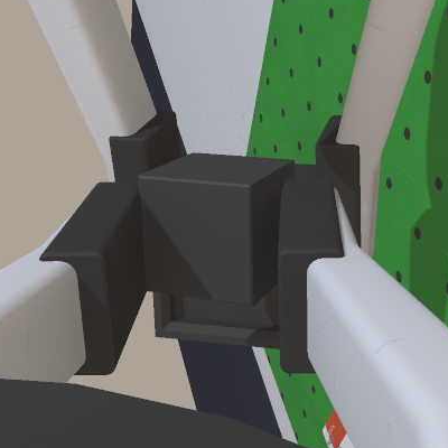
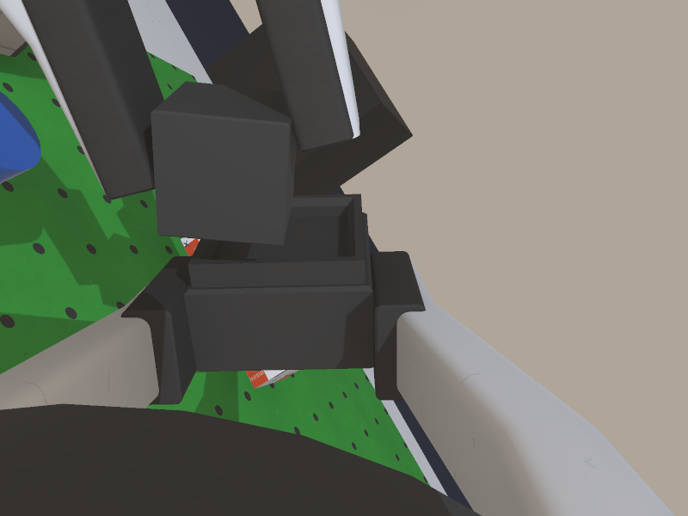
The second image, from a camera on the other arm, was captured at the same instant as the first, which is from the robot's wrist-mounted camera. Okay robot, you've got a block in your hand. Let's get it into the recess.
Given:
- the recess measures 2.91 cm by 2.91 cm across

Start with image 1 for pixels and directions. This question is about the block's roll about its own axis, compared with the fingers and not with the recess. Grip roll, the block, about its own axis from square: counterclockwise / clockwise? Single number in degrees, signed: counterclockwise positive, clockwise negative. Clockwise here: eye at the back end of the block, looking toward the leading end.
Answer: -1

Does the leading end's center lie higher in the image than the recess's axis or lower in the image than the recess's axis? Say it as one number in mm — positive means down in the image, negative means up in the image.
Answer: -18.2

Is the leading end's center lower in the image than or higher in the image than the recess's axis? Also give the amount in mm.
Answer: 18.2 mm higher

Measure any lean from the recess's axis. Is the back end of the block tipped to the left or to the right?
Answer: left

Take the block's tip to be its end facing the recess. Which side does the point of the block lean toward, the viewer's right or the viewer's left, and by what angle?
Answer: The viewer's right, 7°

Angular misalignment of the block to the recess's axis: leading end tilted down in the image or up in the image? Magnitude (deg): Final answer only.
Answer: 0°

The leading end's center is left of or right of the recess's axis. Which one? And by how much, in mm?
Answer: 7.7 mm right

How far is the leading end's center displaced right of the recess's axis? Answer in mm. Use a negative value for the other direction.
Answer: +7.7

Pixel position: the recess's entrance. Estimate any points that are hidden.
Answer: (225, 270)

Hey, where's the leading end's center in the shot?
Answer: (244, 208)

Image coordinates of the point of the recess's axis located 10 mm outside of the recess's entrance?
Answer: (211, 287)

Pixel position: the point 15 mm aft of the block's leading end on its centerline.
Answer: (212, 229)

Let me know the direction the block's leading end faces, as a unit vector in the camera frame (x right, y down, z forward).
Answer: [0.36, -0.22, 0.91]

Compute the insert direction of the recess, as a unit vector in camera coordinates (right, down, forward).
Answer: [0.24, -0.24, 0.94]

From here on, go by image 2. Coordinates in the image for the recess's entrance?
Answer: (284, 225)

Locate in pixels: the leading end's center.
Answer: (231, 216)

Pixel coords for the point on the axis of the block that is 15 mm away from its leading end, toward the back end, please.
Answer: (232, 142)

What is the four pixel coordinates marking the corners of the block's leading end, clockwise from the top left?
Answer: (188, 190), (291, 199), (281, 246), (160, 235)

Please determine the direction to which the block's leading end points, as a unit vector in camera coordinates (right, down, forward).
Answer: [-0.10, 0.88, 0.47]

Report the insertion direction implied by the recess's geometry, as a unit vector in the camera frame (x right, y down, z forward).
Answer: [0.03, 0.88, 0.47]

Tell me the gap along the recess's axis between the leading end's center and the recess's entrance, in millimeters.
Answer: 10.6

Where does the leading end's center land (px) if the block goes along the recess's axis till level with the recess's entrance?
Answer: (237, 263)

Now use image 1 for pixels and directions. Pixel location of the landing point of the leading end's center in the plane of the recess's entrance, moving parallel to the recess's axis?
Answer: (257, 195)
